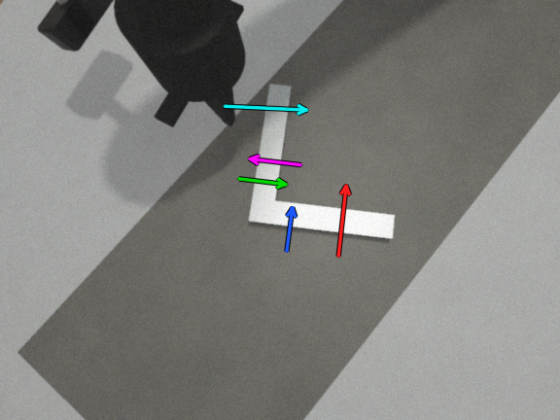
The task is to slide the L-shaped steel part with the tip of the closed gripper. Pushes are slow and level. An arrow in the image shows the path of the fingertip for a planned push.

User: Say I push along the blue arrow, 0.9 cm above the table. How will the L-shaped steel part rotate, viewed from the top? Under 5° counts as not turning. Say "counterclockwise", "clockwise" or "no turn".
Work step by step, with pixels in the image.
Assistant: The push goes from (286, 250) to (292, 208).
In the image, it goes mostly up.
The center of mass is at (298, 183).
The push's line passes through the center of mass.
Pushing up, through the center of mass, slides it with almost no turn.
Answer: no turn
